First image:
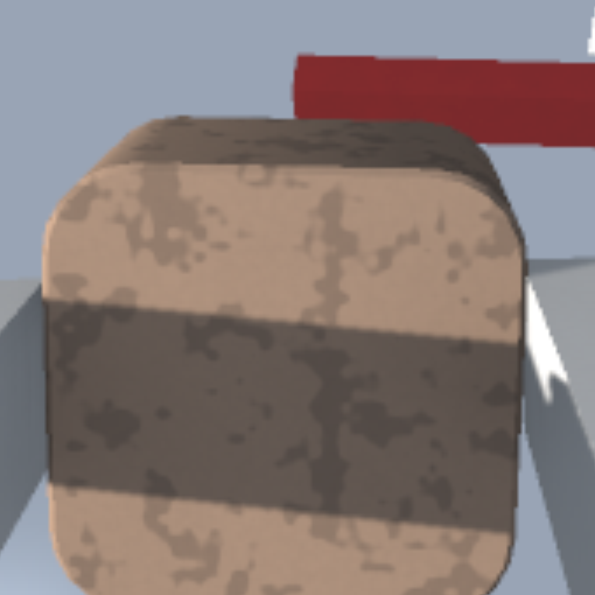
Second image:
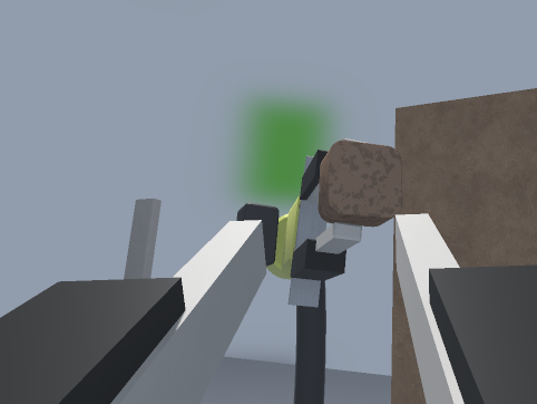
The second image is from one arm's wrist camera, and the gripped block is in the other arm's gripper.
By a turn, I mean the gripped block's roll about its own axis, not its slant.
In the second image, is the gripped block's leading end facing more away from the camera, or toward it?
Toward
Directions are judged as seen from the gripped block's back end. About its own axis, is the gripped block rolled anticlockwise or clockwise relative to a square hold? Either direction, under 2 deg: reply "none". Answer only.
Clockwise
